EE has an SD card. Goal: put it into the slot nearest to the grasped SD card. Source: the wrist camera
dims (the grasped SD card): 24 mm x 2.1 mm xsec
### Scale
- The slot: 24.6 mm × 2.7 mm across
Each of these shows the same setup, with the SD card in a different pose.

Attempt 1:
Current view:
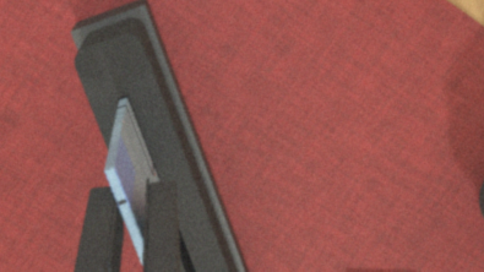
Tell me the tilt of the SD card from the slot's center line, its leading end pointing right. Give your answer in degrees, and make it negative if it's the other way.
0
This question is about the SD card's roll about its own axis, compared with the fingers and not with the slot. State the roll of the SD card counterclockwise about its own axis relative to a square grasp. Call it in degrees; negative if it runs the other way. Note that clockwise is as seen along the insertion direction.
17
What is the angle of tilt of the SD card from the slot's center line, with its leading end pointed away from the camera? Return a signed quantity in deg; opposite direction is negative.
0
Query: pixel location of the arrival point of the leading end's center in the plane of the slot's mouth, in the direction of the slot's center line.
(139, 138)

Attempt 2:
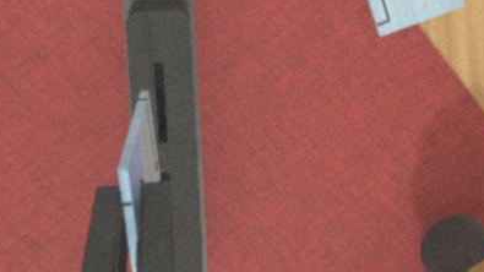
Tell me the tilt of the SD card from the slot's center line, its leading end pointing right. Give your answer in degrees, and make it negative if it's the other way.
5
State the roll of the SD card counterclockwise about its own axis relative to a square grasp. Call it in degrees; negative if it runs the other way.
4
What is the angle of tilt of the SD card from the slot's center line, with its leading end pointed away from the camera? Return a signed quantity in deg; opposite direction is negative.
-4
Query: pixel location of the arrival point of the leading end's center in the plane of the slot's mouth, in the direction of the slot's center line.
(152, 103)

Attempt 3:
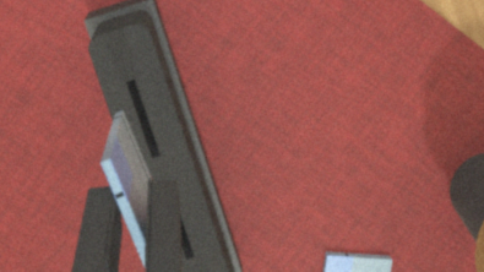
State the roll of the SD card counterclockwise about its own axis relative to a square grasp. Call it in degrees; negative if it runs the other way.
20
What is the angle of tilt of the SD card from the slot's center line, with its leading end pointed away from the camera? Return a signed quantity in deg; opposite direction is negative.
9
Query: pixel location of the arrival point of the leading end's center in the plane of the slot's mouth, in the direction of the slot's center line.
(140, 124)

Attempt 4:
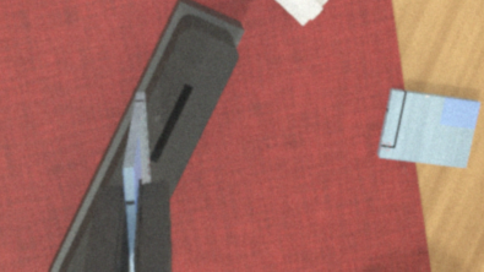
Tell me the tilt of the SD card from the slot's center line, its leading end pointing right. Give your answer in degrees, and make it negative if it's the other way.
1
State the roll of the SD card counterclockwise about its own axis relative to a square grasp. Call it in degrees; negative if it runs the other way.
0
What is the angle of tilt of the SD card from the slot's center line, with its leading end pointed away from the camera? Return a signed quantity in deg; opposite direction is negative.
-2
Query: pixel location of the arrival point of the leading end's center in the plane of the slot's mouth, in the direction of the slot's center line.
(145, 113)
